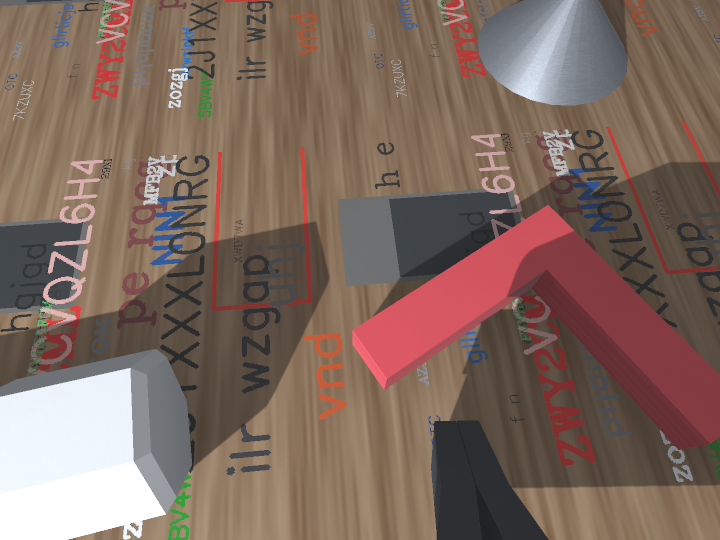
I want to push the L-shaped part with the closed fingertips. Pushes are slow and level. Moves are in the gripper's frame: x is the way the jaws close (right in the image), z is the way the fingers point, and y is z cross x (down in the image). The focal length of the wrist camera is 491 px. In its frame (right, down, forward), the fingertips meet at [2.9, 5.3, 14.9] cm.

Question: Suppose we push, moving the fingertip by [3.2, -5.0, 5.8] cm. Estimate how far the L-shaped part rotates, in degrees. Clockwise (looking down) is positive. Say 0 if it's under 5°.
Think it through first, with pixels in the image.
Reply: The push goes from [454, 444] to [519, 226].
In the image, it goes mostly up.
The center of mass is at [539, 314].
The push's line passes left of the center of mass.
Pushing up, left of the center of mass, turns it clockwise.
Answer: 39
